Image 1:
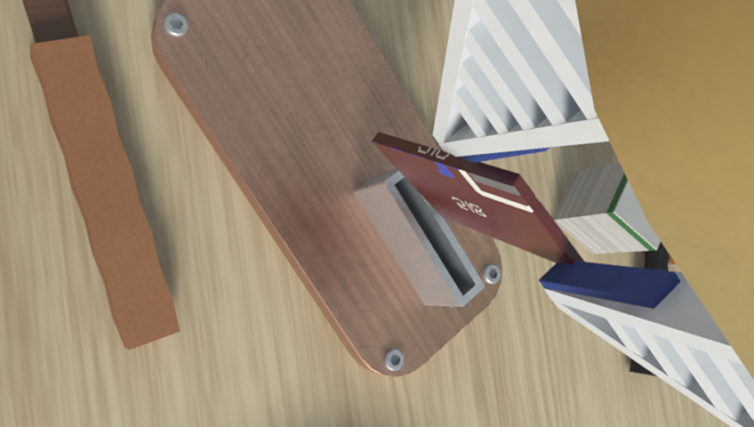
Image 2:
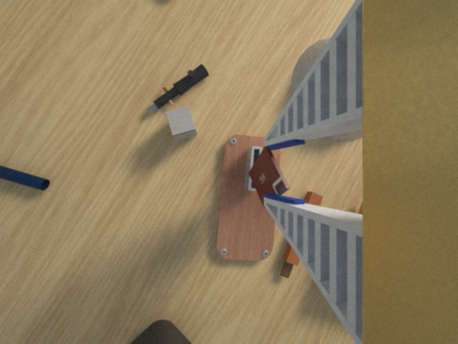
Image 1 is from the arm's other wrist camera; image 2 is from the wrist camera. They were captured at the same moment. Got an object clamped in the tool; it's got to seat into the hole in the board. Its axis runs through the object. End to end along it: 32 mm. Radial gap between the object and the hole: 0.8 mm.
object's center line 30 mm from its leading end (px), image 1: (541, 223)
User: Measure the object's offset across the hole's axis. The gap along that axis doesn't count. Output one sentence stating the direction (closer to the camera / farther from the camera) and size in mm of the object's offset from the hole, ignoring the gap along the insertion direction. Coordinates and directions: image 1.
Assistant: The object is 5.8 mm closer to the camera.
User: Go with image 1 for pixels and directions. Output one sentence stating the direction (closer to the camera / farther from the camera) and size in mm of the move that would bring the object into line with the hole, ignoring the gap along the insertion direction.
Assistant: Move it 5.8 mm farther from the camera.
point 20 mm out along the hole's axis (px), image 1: (498, 227)
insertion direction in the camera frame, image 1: [-0.44, 0.10, 0.89]
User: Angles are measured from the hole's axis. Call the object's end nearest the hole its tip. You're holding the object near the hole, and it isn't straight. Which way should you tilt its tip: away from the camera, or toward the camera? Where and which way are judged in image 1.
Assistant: away
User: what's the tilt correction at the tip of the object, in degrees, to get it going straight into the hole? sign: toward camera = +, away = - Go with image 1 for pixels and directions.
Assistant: -8.5°
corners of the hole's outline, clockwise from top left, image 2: (254, 148), (259, 149), (256, 188), (250, 188)
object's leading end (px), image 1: (411, 176)
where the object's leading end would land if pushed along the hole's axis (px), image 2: (254, 188)
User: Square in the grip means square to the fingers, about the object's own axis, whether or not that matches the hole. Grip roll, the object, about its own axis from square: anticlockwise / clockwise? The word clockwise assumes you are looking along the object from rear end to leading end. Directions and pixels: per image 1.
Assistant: anticlockwise
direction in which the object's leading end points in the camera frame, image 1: [-0.60, -0.27, 0.75]
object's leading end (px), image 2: (257, 189)
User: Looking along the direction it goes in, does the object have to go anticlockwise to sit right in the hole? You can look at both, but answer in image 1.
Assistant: No
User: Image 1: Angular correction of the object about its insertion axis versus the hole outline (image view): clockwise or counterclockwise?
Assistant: clockwise
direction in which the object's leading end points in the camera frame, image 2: [-0.18, 0.43, 0.89]
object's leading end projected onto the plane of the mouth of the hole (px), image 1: (397, 180)
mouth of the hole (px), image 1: (435, 235)
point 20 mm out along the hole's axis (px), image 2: (264, 167)
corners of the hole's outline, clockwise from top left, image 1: (394, 184), (408, 174), (475, 284), (463, 296)
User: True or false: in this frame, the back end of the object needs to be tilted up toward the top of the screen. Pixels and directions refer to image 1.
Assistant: True
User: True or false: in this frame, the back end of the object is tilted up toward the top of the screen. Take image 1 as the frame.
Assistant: False
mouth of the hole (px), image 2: (255, 168)
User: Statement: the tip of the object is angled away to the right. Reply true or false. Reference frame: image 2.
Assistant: false
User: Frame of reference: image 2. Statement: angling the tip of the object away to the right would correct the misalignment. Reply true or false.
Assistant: true
